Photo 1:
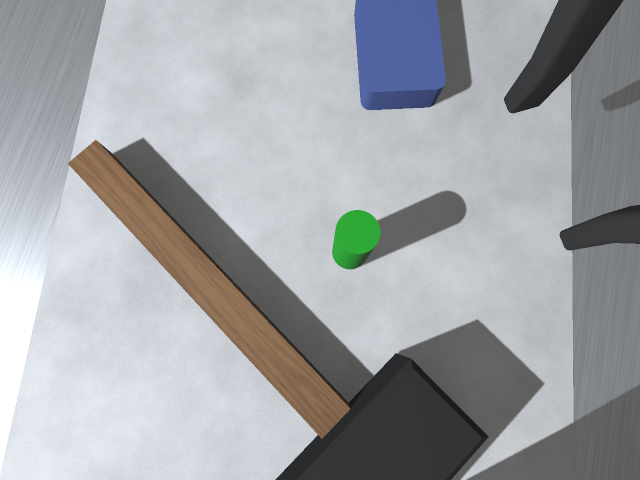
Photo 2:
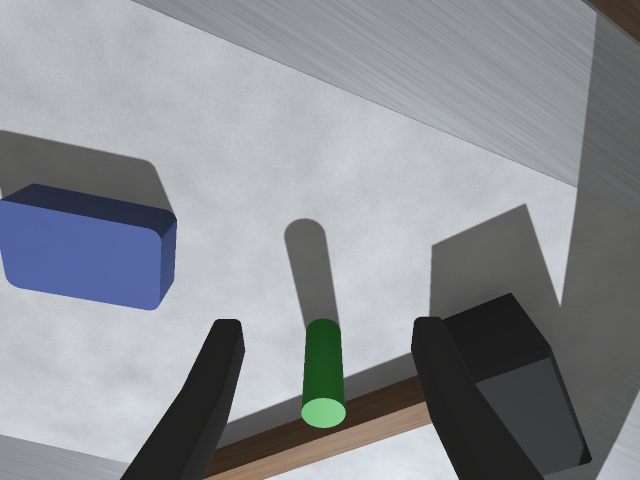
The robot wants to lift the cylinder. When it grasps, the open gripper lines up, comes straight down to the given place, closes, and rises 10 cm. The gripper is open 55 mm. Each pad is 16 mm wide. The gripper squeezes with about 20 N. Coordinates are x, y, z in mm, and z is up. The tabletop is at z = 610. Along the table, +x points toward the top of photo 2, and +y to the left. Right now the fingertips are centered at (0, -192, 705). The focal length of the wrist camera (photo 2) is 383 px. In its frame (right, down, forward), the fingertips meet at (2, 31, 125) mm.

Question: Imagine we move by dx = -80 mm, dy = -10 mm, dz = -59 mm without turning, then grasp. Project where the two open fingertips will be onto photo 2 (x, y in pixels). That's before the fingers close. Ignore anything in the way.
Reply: (293, 373) and (391, 372)

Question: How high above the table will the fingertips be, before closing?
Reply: 37 mm

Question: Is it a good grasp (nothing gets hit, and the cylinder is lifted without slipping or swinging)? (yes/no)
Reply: yes

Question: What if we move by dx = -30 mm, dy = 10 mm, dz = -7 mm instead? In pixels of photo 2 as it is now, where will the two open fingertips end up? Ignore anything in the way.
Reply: (227, 383) and (372, 382)

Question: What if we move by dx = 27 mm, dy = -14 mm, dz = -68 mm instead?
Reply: (297, 186) and (419, 184)

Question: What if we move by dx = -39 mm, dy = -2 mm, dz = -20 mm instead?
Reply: (266, 376) and (397, 374)

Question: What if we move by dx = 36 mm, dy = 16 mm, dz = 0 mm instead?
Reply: (174, 240) and (369, 238)
